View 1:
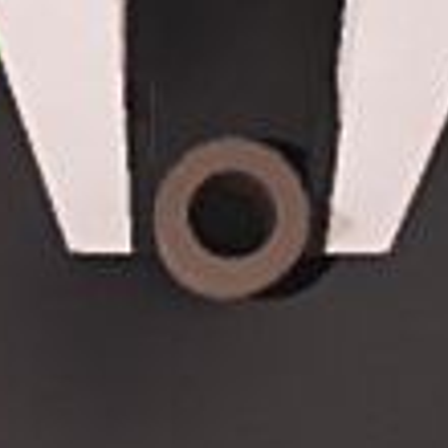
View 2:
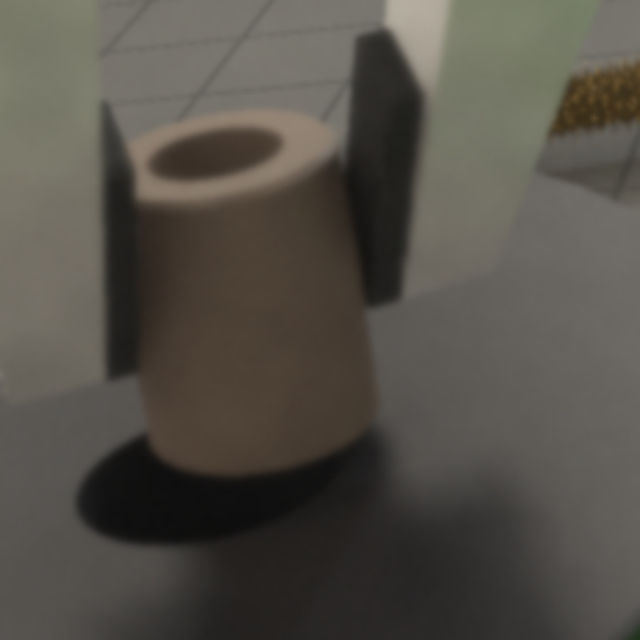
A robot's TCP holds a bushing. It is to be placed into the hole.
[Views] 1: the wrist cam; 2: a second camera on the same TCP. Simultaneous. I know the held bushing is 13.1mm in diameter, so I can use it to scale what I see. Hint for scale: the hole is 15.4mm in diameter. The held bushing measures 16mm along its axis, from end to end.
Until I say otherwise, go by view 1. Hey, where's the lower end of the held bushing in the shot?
(225, 228)

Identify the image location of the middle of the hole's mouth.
(266, 219)

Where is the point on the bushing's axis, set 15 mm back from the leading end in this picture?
(232, 215)

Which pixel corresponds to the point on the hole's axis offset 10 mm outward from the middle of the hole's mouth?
(277, 211)

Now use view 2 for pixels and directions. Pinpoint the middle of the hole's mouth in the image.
(209, 473)

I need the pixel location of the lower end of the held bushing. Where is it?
(264, 416)

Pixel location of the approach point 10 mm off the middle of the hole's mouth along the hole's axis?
(169, 313)

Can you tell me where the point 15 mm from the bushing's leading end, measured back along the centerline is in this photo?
(217, 168)

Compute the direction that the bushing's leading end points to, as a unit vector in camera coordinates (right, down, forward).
[0.18, 0.89, 0.41]

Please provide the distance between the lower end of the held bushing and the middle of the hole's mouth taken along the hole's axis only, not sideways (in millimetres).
1.8 mm

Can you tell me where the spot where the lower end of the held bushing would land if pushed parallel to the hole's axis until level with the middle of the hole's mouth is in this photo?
(271, 443)

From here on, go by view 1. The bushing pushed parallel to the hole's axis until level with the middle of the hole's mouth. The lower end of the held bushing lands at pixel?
(223, 229)

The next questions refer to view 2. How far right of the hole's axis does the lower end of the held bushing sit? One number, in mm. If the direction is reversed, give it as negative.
3.7

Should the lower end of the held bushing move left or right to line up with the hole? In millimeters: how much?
left, 3.7 mm

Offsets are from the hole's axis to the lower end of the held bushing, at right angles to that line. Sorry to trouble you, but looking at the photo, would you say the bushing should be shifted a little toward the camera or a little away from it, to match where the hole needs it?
toward

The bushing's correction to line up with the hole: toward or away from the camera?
Toward

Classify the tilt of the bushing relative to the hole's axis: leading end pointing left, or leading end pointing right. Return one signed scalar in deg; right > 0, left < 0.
-2.2

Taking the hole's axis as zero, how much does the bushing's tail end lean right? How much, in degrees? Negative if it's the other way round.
2.2

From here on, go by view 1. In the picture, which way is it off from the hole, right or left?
left

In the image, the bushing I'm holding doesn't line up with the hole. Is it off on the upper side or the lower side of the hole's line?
lower

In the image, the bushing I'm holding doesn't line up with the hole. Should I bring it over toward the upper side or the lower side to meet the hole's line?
upper
